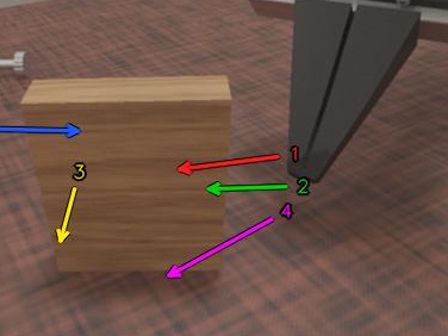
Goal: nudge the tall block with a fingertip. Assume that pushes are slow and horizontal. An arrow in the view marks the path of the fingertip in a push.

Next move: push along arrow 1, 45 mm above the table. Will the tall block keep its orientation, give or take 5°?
Yes
